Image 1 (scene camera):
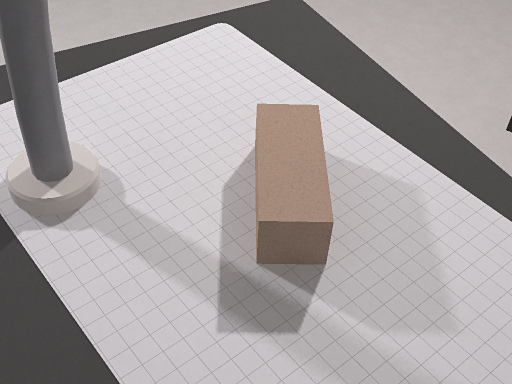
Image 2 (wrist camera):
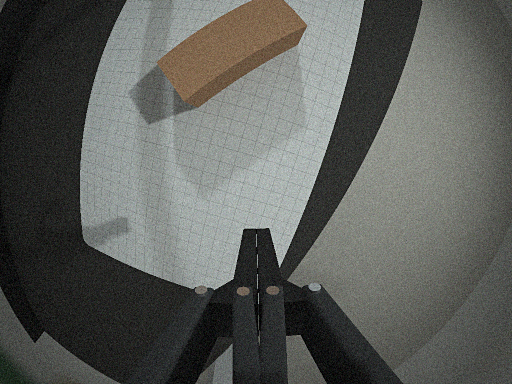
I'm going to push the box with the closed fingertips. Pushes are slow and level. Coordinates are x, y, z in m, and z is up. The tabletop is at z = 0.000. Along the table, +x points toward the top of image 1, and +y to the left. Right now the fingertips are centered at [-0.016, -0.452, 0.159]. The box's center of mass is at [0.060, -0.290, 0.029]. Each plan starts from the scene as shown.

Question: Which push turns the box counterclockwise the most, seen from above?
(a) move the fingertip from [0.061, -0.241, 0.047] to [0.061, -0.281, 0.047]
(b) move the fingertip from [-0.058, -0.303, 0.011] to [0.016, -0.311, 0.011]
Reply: (b)

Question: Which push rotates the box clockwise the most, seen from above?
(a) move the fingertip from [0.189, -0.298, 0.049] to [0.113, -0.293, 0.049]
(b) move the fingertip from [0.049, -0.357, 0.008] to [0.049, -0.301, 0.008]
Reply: (b)

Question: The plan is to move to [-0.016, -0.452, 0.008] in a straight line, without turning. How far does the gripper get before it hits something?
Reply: All the way
